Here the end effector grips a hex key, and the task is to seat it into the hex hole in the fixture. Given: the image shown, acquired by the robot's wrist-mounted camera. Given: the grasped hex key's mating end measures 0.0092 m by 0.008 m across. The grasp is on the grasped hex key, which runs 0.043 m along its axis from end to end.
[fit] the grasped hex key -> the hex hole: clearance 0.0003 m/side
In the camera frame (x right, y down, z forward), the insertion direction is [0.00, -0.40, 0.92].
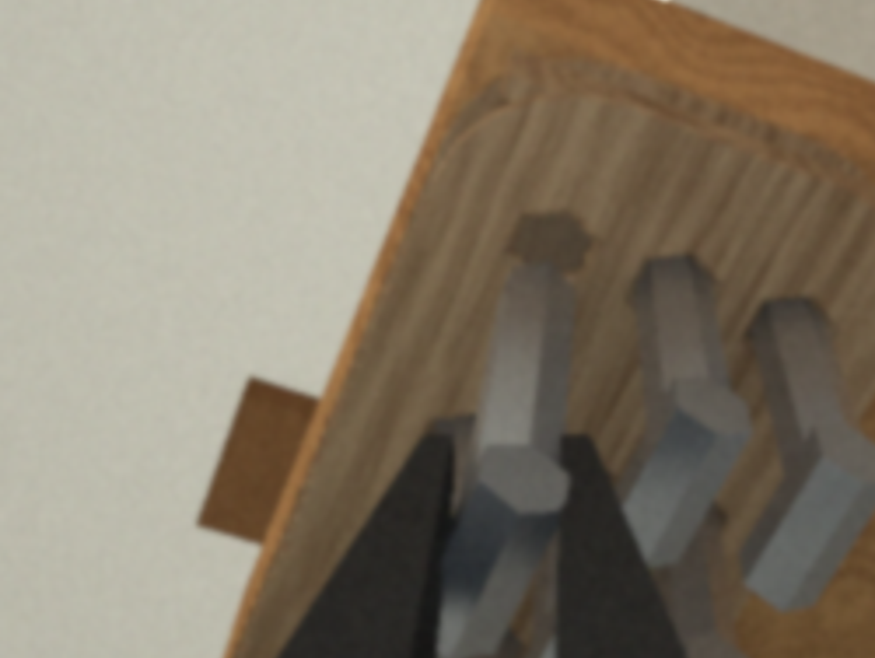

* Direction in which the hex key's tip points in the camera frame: [0.04, -0.38, 0.92]
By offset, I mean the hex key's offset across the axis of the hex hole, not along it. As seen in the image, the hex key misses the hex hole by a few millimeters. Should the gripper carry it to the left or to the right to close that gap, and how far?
To the right, 1.6 mm
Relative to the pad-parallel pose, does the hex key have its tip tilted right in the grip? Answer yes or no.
Yes
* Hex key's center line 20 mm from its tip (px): (523, 393)
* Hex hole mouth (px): (552, 250)
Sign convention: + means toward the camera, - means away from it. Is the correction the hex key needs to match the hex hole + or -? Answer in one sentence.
The correction is +.
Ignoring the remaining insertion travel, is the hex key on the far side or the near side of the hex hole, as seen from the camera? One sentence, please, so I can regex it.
It is on the far side.
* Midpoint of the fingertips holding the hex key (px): (507, 453)
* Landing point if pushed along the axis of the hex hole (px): (538, 279)
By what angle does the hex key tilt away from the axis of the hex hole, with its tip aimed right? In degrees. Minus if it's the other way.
+3
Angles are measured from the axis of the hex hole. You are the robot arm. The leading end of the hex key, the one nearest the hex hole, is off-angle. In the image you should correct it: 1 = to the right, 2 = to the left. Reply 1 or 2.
2
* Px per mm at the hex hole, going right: 8.4
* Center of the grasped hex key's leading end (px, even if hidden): (537, 291)
